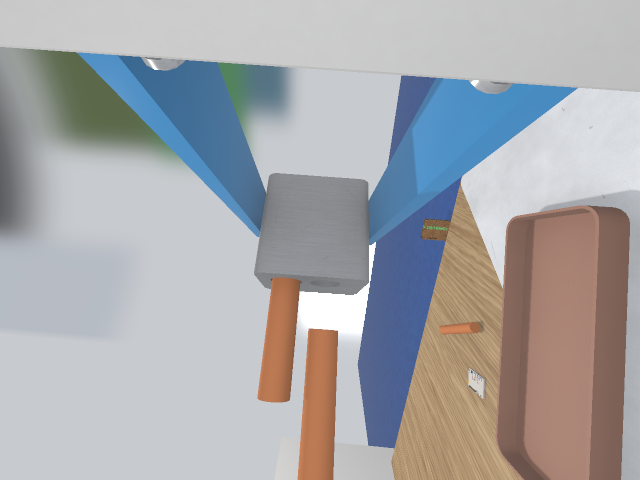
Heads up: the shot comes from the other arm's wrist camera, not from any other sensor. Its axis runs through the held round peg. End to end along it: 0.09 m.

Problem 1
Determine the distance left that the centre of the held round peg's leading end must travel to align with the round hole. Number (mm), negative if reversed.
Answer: 0.0

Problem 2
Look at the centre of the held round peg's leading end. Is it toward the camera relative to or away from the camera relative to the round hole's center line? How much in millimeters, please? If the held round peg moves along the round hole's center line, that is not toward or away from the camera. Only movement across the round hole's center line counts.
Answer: Unclear from this view: probably between 4.0 mm toward and 6.0 mm away. A closer look or another angle would help.
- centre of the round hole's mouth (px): (325, 283)
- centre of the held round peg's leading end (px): (323, 329)
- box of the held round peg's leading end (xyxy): [308, 328, 338, 331]
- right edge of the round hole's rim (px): (341, 284)
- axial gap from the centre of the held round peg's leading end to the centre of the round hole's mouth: 21.0 mm
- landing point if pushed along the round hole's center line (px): (325, 283)
